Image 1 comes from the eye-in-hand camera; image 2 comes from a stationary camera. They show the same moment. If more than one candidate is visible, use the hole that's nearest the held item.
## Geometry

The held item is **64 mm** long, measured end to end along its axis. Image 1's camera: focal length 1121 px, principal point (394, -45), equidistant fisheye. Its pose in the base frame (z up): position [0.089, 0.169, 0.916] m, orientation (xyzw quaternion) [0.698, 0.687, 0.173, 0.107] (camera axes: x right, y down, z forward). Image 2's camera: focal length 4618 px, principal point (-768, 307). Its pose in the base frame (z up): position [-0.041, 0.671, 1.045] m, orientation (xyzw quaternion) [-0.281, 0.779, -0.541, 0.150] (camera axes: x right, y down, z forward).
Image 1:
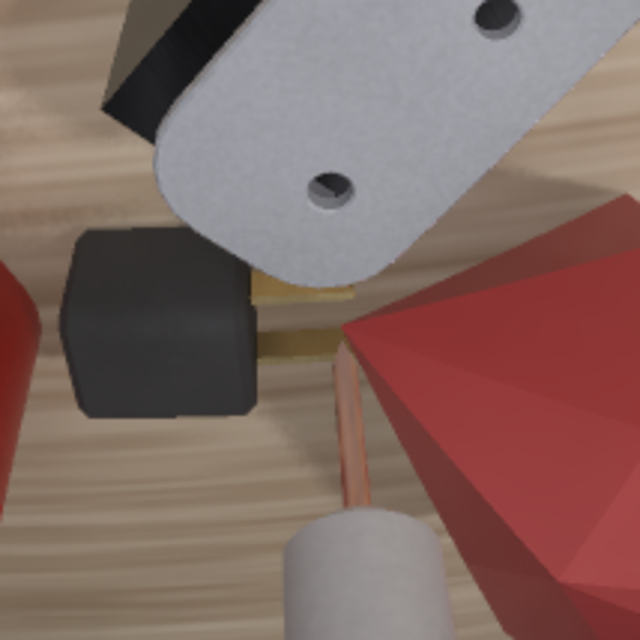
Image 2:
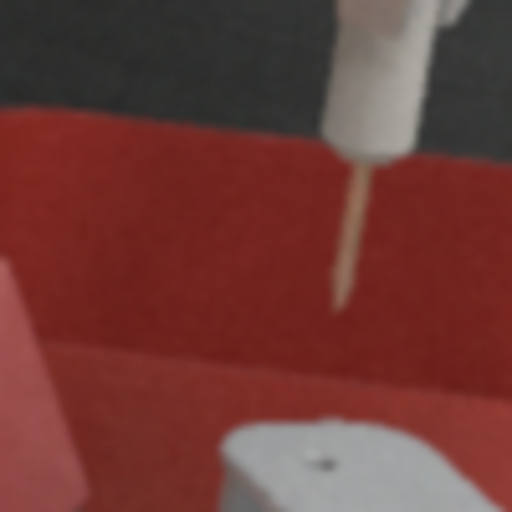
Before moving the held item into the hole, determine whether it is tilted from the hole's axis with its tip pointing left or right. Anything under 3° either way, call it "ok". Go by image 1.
ok
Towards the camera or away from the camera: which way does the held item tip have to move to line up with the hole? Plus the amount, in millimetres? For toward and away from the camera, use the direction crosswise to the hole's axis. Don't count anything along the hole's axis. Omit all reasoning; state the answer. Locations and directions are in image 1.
Towards, 1 mm
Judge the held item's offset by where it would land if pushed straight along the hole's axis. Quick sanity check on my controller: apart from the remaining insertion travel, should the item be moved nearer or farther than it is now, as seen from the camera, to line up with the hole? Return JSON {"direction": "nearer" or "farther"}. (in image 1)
{"direction": "nearer"}
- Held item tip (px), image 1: (342, 342)
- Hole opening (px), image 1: (330, 192)
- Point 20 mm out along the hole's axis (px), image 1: (342, 335)
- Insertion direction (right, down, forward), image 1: [-0.09, -0.39, 0.92]
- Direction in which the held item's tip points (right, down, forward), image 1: [-0.09, -0.38, 0.92]
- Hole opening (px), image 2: (319, 462)
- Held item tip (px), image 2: (337, 308)
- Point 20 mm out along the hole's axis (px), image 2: (345, 309)
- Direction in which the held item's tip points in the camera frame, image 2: [-0.07, 0.93, 0.37]
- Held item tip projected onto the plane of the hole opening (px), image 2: (311, 459)
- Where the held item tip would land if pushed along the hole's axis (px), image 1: (330, 201)
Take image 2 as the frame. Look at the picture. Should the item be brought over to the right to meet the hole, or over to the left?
right
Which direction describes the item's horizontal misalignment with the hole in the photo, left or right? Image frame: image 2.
Left
